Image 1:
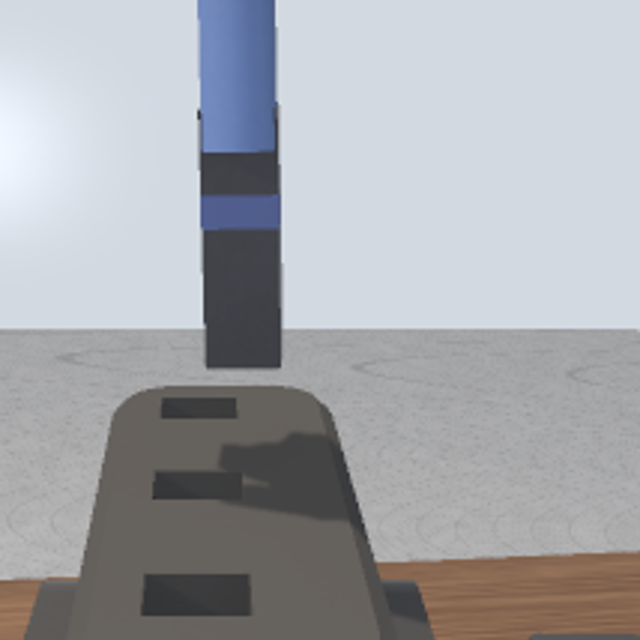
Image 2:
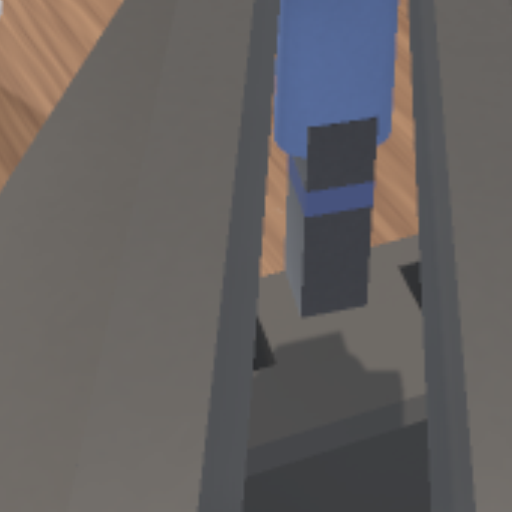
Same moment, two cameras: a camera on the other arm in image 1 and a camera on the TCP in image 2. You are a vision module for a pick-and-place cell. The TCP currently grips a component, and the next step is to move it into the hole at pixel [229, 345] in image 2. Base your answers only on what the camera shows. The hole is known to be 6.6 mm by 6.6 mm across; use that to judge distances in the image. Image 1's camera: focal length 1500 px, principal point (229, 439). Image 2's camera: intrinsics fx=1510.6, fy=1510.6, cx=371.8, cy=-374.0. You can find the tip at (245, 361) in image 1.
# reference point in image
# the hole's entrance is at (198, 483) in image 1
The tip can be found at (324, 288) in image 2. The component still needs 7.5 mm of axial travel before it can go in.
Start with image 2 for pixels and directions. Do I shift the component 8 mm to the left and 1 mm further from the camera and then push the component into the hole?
No. Roll the component 4° anticlockwise, as seen from its rear end. Then make that move, and push it straight in.

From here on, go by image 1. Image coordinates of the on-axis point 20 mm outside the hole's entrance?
(196, 217)

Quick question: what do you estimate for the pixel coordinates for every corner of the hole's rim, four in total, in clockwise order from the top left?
(155, 470), (241, 469), (243, 498), (152, 498)

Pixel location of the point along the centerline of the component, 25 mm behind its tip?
(237, 31)

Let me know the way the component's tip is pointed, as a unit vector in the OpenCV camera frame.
[0.02, 0.96, 0.26]

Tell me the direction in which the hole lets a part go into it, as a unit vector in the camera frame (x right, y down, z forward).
[0.00, 0.96, 0.30]

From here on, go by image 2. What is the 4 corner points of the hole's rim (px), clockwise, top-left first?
(183, 326), (254, 307), (276, 363), (203, 385)

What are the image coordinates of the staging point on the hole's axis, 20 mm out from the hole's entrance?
(226, 166)

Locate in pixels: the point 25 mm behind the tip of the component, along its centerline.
(336, 44)

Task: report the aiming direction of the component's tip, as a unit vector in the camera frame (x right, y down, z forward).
[-0.05, 0.94, 0.34]

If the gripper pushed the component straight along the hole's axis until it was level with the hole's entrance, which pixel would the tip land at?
(323, 353)

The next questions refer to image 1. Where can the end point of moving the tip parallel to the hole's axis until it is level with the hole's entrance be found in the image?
(245, 452)
